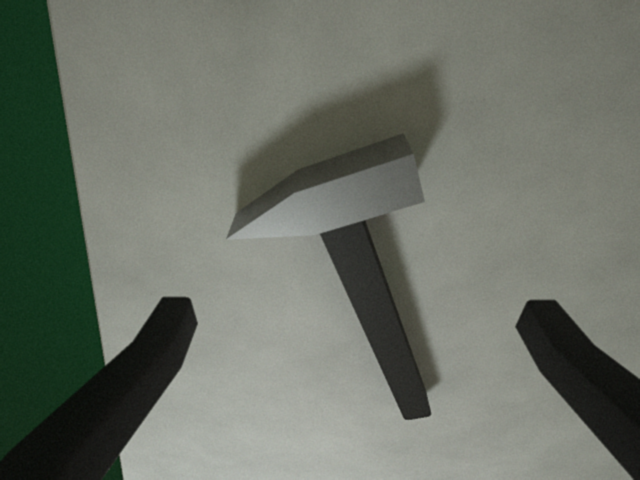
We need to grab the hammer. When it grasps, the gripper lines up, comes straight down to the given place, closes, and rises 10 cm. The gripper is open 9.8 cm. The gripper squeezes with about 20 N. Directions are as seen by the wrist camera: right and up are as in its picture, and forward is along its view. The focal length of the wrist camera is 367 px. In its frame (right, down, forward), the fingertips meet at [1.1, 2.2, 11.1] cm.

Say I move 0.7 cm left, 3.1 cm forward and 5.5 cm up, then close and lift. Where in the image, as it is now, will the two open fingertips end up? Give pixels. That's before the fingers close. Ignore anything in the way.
[204, 154] and [459, 155]

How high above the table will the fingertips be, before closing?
0.9 cm

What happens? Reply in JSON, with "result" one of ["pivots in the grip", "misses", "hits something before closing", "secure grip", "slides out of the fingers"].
{"result": "slides out of the fingers"}

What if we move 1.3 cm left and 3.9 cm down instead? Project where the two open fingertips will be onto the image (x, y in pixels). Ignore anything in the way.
[152, 439] and [477, 443]

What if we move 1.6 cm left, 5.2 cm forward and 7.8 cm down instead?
[200, 464] and [420, 467]

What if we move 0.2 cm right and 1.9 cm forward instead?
[218, 301] and [496, 303]

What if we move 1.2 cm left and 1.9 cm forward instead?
[178, 301] and [456, 303]
